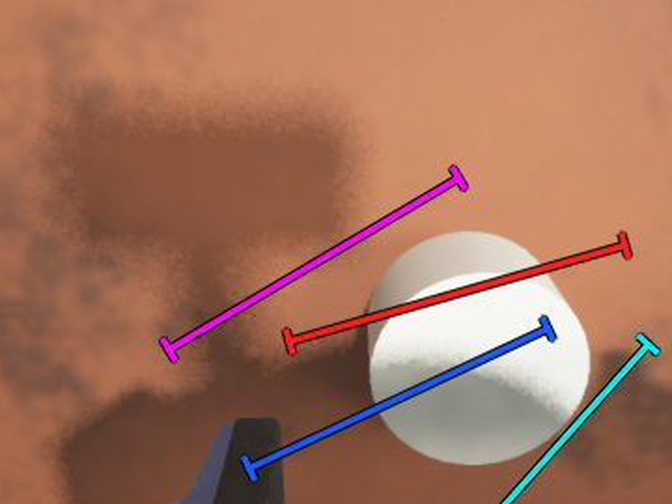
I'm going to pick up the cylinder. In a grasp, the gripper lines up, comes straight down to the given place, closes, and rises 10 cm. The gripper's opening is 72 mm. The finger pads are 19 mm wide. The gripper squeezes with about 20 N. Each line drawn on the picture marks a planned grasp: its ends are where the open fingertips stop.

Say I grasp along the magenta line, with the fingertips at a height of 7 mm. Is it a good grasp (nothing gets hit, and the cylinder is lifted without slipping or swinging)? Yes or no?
No
